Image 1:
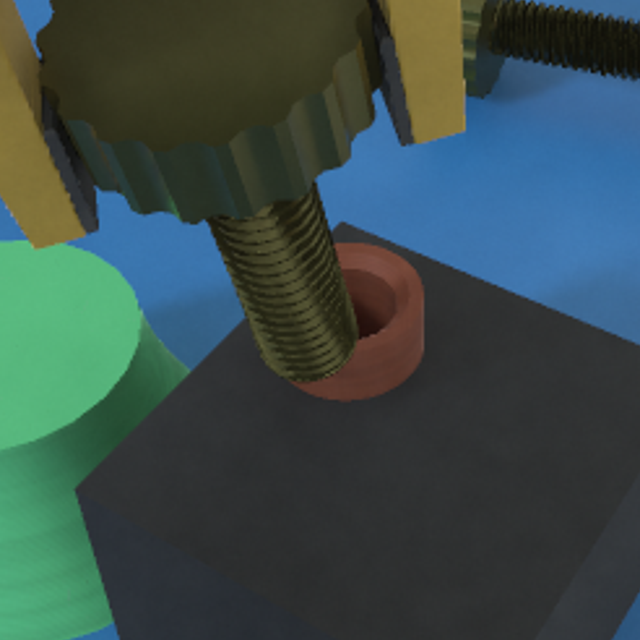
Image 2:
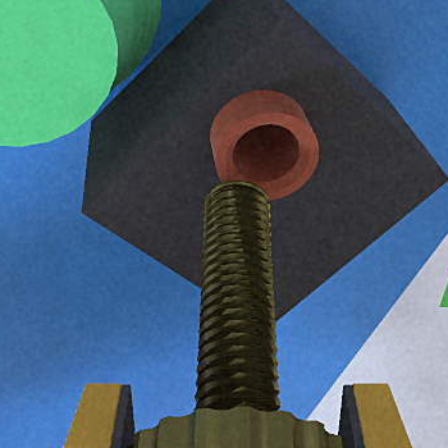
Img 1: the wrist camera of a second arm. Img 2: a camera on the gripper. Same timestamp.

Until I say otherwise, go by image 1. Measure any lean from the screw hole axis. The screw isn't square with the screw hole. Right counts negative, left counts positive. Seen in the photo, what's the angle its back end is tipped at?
7°

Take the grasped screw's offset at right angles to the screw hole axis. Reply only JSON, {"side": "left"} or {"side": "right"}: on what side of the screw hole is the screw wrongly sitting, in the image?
{"side": "left"}

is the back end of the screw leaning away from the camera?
no

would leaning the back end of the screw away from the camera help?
yes

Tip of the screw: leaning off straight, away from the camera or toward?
Away

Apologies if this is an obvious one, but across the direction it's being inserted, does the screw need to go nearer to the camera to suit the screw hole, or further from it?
further

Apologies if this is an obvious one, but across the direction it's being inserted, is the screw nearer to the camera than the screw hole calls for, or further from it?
nearer

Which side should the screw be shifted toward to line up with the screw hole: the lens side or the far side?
the far side
